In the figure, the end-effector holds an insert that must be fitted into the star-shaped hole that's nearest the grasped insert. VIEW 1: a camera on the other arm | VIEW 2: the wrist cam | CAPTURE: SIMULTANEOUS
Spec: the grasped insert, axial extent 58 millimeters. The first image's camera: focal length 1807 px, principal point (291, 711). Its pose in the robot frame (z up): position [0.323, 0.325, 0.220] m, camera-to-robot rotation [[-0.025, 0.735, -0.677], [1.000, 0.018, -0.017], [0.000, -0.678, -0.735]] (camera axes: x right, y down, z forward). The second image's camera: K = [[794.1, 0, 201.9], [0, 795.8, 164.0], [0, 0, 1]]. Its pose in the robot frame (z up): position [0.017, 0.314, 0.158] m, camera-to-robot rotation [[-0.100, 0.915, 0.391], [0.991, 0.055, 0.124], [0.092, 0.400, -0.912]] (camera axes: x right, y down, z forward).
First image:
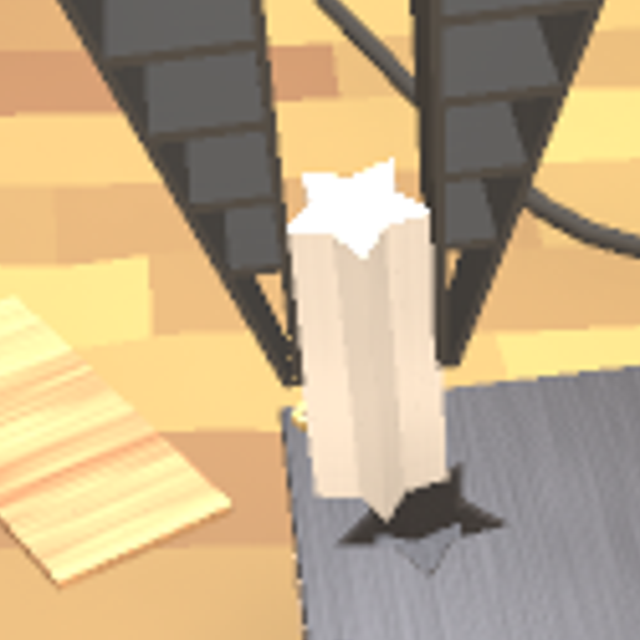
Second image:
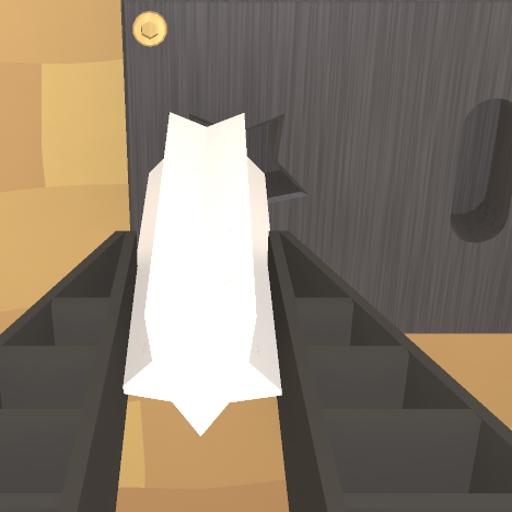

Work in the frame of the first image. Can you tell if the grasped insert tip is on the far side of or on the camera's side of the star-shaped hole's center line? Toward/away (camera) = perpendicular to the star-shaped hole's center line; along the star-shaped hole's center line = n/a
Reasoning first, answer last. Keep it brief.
The first image: tip at (379, 472), star-shaped hole at (418, 516)
The second image: tip at (206, 157), star-shaped hole at (235, 173)
Let g be the gap along the axis, d the offset away from the first image's camera, and s the offset to the right in the first image
s ≈ -6.4 mm
In the first image it looks 8.1 mm out along the axis: 0.75 g + 0.66 d + 0.01 s = 8.1
In the second image it looks -3.7 mm out along the axis: 0.41 g - 0.9 d + 0.16 s = -3.7
Solving: g = 5.9 mm, d = 5.7 mm
Answer: Far side

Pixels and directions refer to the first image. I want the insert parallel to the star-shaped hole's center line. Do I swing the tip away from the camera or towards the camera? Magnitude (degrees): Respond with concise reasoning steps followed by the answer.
Tip at (379, 472)
50 mm back along its center line: (358, 248)
If it were straight, that would be at (361, 226)
The difference has a component of 20.0 px towards the camera
At about 3.62 px/mm, that's 20.0 / 3.62 = 5.5 mm
Its tail end leans asin(5.5 / 50) = 6° that way, so its tip points away from the camera
Answer: 6 degrees towards

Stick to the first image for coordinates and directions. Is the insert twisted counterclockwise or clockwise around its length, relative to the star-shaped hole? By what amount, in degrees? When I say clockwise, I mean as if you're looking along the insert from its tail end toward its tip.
0 degrees
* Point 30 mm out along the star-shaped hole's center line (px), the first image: (411, 379)
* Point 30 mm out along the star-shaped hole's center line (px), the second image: (242, 245)
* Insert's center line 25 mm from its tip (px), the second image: (204, 230)
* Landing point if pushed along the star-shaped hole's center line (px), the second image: (206, 145)
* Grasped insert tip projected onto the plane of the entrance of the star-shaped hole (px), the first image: (381, 497)
